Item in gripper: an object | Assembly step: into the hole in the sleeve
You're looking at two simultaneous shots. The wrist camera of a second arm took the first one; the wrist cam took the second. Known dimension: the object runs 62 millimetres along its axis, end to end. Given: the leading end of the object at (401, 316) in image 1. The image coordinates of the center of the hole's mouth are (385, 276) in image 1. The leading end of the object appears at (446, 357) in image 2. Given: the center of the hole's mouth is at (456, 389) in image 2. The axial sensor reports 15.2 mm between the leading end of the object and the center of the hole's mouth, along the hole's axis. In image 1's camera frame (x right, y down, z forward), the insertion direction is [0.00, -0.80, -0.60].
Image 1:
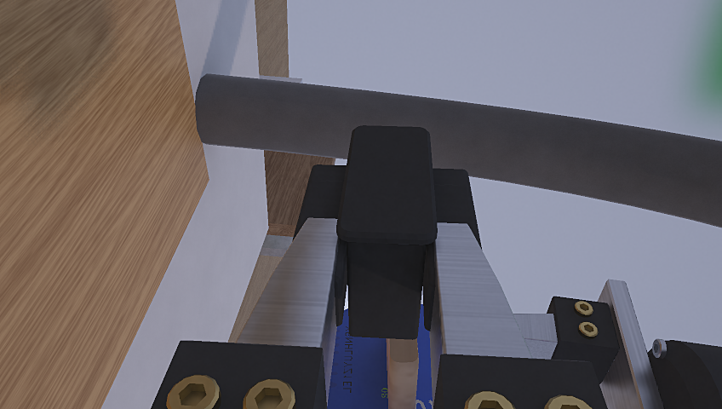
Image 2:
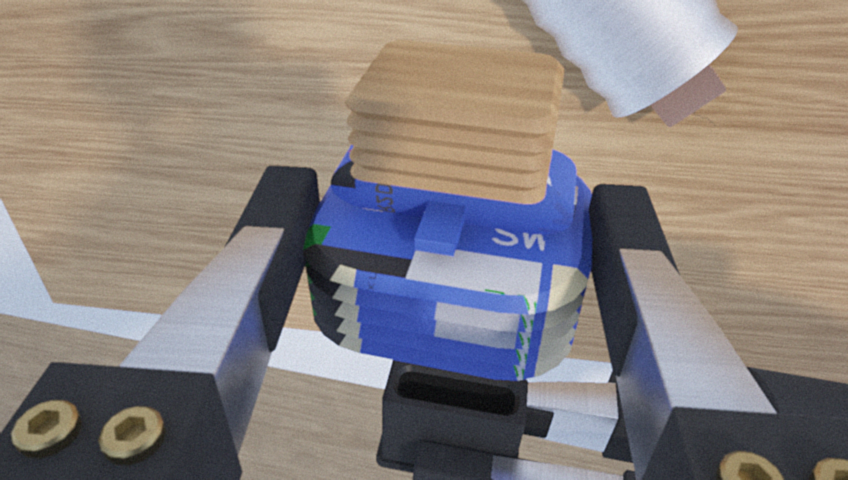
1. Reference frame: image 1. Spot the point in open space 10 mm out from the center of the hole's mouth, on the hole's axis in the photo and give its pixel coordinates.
(384, 309)
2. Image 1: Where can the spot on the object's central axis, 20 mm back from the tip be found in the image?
(399, 367)
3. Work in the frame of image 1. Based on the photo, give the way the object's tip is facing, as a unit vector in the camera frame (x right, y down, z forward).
[-0.02, -0.78, -0.63]
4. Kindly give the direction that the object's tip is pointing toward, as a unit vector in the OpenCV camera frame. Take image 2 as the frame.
[-0.01, 0.76, 0.65]
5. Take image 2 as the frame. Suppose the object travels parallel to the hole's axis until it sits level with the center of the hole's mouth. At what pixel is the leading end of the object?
(441, 402)
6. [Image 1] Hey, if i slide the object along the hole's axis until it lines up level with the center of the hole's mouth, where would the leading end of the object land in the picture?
(404, 267)
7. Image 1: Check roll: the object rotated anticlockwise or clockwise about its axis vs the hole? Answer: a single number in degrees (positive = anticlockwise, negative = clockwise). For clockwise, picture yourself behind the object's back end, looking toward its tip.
-3
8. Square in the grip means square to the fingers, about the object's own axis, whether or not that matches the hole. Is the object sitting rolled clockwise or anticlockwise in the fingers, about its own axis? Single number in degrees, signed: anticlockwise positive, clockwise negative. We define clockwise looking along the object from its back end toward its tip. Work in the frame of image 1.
-9
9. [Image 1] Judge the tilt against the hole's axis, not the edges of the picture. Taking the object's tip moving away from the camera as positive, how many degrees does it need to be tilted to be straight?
2°
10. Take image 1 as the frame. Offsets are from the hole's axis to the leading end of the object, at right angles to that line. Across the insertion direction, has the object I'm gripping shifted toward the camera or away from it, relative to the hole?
It has shifted away from the camera.
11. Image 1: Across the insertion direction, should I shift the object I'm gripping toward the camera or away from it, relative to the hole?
I should shift it toward the camera.
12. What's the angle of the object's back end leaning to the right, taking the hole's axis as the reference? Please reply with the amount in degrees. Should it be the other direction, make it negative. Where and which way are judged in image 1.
1
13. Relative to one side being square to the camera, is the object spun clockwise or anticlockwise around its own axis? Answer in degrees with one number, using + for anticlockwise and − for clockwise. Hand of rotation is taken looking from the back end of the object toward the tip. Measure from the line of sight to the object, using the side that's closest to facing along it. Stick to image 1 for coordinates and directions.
-5
